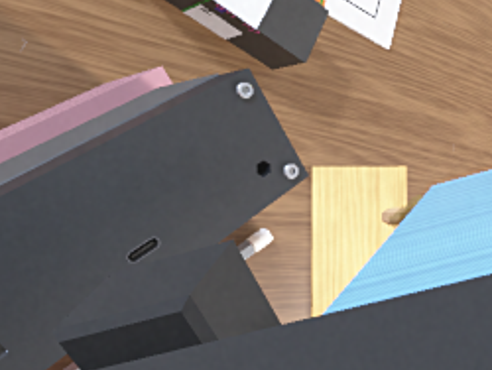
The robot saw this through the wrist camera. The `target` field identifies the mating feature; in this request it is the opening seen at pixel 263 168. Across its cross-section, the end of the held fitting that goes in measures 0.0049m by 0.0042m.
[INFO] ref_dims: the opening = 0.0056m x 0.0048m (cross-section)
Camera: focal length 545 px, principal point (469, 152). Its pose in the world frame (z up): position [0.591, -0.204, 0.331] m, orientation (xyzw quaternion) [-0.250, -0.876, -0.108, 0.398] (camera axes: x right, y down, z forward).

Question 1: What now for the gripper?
Swing the held fitting's rear end 3.5 degrees toward the bottom of the picture and 3.4 degrees to the far side, pivoting on its tip. Roll it 2.8 degrees counterclockwise, as seen from its rear end. Move the held fitting 12 mm toward the top of the picture and 13 mm to the near side. Then guide it straight in.

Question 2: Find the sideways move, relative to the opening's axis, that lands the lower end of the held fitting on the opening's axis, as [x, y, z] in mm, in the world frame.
[3.1, -18.0, 0.0]

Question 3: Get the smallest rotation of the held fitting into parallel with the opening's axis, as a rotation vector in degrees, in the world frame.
[-5, -1, 0]

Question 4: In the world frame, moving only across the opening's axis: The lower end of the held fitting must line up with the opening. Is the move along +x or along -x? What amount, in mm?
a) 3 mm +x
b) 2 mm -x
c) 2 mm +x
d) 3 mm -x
a

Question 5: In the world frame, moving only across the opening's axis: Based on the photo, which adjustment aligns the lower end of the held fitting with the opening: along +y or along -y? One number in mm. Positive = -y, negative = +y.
18
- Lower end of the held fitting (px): (387, 216)
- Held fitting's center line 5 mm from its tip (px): (398, 216)
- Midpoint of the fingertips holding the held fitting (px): (475, 208)
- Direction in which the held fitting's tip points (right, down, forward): [-0.71, 0.08, 0.70]
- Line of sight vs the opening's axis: 28.0 degrees
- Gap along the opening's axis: 49 mm
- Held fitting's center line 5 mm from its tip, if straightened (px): (398, 217)
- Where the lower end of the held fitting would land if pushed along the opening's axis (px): (296, 207)
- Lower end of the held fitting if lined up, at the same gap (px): (353, 170)
